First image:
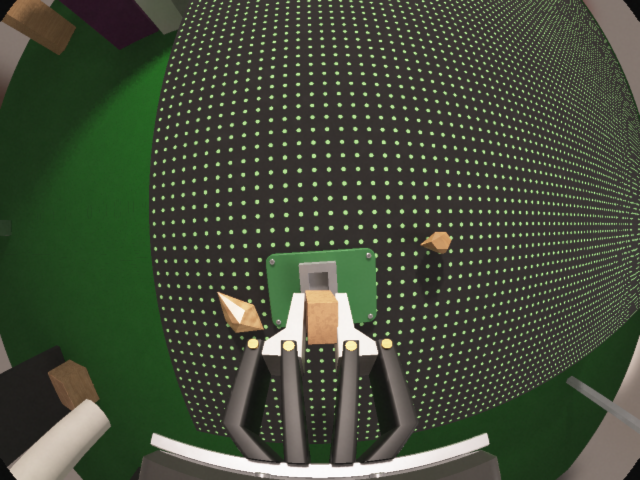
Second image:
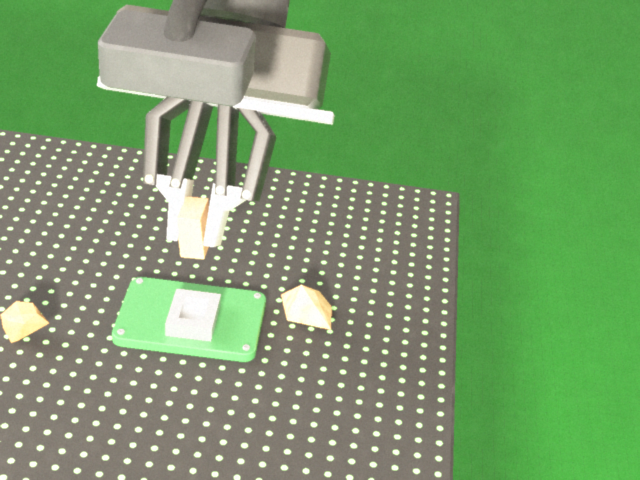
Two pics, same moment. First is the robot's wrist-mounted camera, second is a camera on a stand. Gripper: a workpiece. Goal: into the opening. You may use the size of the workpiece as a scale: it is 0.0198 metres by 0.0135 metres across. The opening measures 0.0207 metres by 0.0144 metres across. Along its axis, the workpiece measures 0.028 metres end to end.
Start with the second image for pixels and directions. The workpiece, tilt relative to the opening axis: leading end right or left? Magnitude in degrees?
6.3° right
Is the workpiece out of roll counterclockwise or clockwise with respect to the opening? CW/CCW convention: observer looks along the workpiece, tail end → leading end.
clockwise
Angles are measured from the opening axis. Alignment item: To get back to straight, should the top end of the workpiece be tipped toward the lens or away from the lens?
The top end should be tipped 3.5° away from the lens.
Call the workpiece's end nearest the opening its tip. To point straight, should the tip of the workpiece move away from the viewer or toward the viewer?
toward
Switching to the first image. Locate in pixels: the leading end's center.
[317, 307]
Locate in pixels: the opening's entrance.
[318, 286]
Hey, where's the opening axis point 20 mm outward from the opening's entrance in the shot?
[318, 293]
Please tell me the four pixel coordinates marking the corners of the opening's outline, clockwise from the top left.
[308, 273], [327, 271], [329, 298], [310, 300]
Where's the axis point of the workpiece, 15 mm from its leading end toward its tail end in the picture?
[320, 315]
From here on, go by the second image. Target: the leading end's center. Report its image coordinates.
[196, 247]
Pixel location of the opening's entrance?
[193, 308]
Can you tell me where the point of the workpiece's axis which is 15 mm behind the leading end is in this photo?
[194, 226]
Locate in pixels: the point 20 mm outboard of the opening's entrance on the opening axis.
[194, 282]
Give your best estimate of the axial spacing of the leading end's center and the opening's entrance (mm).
44.6
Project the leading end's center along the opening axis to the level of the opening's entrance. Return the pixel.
[194, 307]
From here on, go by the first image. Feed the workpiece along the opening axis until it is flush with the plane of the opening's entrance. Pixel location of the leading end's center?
[318, 287]
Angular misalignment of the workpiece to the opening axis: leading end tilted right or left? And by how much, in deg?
5.4° left
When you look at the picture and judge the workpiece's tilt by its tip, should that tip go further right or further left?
The tip should go further right.
